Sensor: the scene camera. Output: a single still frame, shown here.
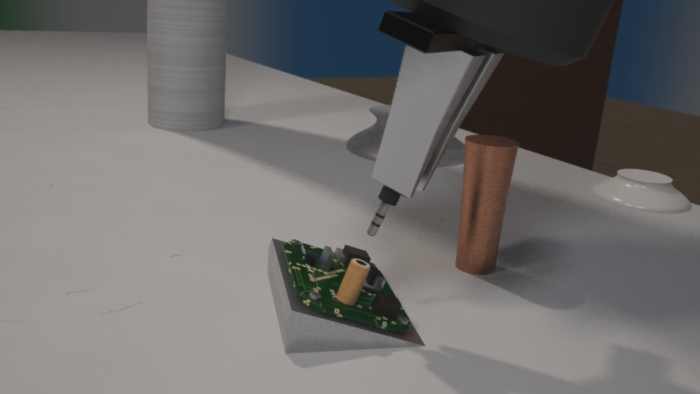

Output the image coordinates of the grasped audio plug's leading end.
(370, 234)
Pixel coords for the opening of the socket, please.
(361, 262)
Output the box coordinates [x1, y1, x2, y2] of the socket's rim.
[355, 260, 366, 265]
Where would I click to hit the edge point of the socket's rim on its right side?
(366, 265)
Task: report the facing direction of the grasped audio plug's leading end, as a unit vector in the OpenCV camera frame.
[-0.41, 0.87, 0.26]
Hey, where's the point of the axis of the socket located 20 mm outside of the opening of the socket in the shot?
(382, 212)
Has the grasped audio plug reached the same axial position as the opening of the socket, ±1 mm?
No
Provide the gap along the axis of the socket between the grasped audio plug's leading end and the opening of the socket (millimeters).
8.5 mm
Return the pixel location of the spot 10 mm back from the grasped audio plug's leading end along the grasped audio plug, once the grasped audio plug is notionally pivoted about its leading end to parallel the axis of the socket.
(381, 209)
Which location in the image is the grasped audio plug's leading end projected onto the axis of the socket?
(370, 241)
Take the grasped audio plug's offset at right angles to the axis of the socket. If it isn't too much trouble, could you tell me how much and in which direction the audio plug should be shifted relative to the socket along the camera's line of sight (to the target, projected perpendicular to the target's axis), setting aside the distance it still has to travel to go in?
8.8 mm toward the camera
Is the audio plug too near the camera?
No
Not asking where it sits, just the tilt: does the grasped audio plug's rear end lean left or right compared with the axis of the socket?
Right
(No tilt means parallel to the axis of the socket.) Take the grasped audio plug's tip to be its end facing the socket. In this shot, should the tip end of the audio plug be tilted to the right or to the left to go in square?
It should be tilted to the right.
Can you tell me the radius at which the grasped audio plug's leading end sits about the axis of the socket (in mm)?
8.9 mm
